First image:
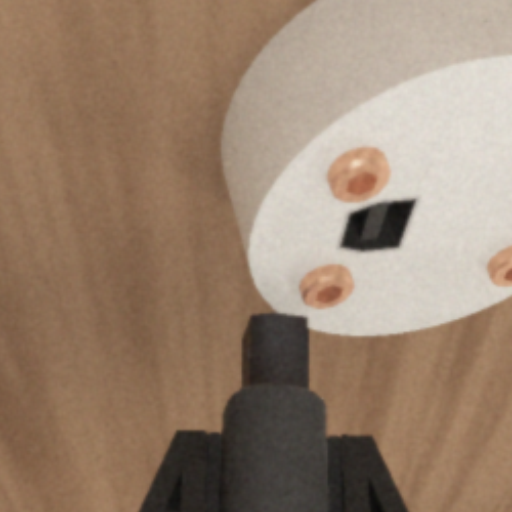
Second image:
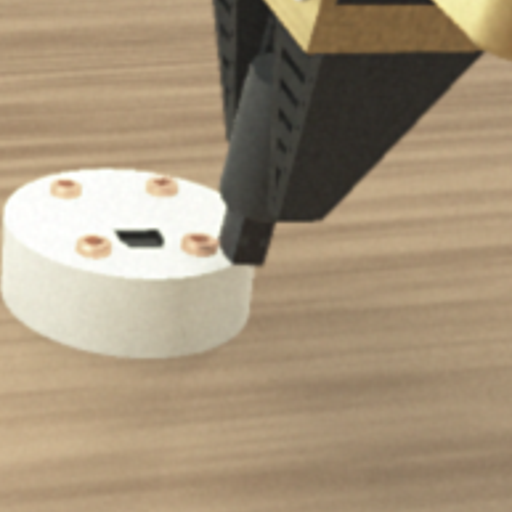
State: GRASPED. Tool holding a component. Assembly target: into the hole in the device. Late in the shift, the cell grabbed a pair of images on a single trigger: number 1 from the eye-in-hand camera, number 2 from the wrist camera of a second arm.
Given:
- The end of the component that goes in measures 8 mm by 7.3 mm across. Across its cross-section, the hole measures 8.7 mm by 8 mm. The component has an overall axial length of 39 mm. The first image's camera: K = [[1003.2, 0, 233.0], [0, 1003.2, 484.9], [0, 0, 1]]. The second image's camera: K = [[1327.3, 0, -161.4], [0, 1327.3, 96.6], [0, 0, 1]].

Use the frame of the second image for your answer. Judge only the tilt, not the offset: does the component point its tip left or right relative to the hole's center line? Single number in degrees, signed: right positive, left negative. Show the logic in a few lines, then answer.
Tip at [243, 253]
20 mm back along its center line: [267, 163]
If it were straight, that would be at [254, 151]
The difference has a component of 13.3 px right
At about 6.04 px/mm, that's 13.3 / 6.04 = 2.2 mm
Its rear end leans asin(2.2 / 20) = 6° that way, so its tip points left
Final answer: -6

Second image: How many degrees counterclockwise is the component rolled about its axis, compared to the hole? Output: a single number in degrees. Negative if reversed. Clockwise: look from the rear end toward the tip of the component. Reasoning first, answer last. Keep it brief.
Across its tip, its midline runs from [220, 251] to [265, 255]
Matched to the hole, that would run from [221, 253] to [264, 253]
So it's rolled about 6° clockwise
Final answer: -6

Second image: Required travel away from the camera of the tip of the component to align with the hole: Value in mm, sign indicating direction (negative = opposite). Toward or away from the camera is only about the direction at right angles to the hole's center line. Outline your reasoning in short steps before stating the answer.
The second image: tip at [243, 253], hole at [140, 238]
The first image: tip at [273, 328], hole at [376, 226]
Let g be the gap along the axis, d the offset away from the second image's camera, and s the offset to the right in the second image
s ≈ 18.3 mm
In the second image it looks -0.7 mm out along the axis: 0.9 g + 0.43 d - 0.02 s = -0.7
In the first image it looks -16.7 mm across the axis (right is positive): 0.72 d - 0.69 s = -16.7
Solving: g = 2.3 mm, d = -5.7 mm
Final answer: 5.7

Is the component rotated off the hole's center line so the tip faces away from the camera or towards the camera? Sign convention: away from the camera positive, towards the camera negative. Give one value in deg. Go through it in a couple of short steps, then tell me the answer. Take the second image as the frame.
If it were straight, the component would be seen about 64° from end-on
It's seen about 53° from end-on
Its rear end leans 64 - 53 = 11° towards the camera, so its tip points away from the camera
Final answer: 11
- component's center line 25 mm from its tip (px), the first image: [273, 503]
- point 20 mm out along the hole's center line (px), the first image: [424, 365]
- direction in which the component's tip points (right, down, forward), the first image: [0.02, -0.91, 0.41]
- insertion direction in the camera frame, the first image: [-0.21, -0.88, 0.42]
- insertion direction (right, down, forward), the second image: [0.00, 0.94, 0.35]
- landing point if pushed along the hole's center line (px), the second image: [241, 264]
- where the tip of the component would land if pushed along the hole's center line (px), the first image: [269, 315]

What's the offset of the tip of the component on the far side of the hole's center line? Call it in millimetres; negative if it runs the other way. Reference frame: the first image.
10.7

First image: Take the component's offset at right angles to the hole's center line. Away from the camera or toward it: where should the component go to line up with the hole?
Toward it
